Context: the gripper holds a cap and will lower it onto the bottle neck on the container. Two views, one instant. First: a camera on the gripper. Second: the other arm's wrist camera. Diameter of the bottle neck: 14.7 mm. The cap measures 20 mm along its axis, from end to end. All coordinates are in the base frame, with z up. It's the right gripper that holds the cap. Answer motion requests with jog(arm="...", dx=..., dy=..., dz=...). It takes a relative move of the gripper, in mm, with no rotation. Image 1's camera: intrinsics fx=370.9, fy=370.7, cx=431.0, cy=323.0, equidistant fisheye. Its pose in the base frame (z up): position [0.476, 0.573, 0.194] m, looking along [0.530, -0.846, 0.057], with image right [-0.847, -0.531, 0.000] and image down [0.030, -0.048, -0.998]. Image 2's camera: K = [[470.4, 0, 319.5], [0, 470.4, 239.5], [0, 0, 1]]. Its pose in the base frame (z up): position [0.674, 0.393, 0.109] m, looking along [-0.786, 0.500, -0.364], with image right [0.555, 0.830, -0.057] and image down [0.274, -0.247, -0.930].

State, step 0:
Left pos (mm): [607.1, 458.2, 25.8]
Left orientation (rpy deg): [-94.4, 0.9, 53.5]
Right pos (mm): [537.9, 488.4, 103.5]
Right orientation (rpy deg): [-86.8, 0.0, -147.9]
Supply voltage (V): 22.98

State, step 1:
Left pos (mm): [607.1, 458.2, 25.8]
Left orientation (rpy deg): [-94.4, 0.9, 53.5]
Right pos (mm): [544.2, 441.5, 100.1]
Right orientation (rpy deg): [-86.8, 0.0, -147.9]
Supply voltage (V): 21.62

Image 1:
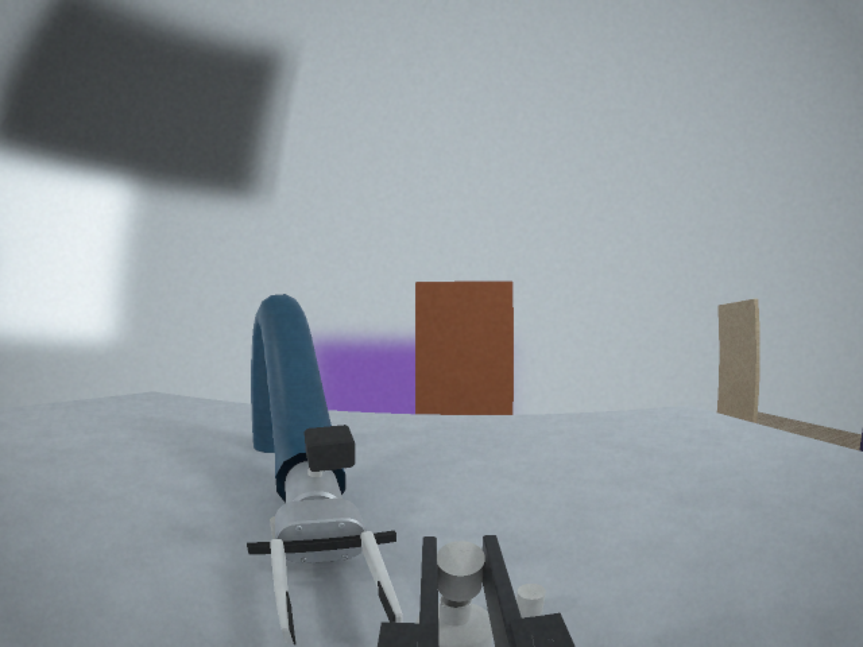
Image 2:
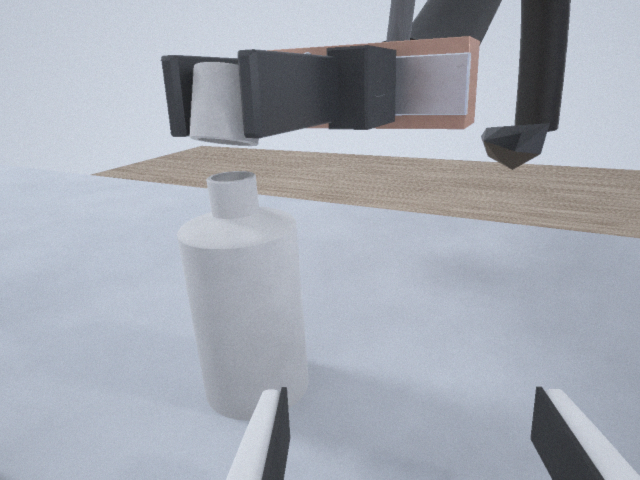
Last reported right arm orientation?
[-86.8, 0.0, -147.9]
